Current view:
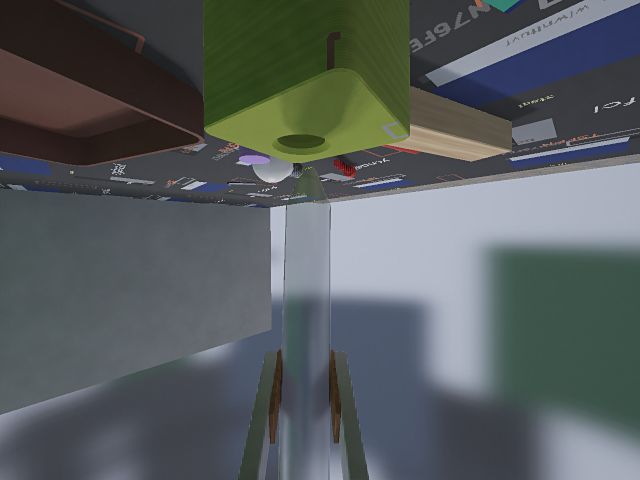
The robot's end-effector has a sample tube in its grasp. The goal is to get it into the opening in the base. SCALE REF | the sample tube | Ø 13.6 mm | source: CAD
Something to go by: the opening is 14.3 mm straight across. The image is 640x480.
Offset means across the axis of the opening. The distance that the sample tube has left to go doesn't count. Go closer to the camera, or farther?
Closer.

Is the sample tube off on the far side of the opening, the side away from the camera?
Yes

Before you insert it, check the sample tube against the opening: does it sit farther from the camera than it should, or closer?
Farther

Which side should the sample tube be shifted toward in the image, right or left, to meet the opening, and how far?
Left, 2.2 mm

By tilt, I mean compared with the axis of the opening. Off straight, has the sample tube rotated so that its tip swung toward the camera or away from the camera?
Away from the camera
